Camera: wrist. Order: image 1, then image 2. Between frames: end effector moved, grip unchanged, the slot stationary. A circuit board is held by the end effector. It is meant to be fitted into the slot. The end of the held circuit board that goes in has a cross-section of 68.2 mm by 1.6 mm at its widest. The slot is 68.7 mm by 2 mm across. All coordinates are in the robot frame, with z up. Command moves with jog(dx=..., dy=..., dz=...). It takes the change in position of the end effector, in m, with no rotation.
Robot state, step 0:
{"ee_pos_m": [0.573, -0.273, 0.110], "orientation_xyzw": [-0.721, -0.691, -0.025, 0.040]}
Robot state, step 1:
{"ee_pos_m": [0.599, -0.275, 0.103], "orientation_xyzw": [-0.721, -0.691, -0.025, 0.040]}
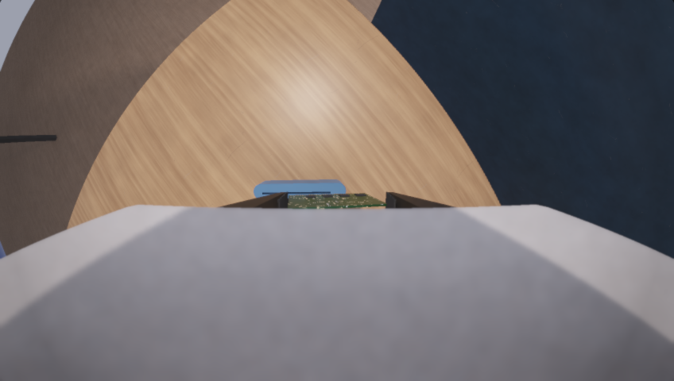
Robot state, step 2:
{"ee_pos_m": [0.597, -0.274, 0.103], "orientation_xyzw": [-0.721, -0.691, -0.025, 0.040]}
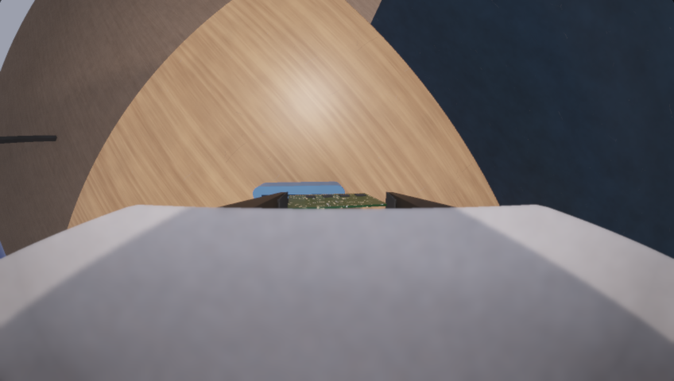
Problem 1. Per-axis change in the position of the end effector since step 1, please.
[-0.002, 0.001, 0.000]
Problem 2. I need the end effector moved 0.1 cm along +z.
jog(dx=0.000, dy=0.000, dz=0.001)
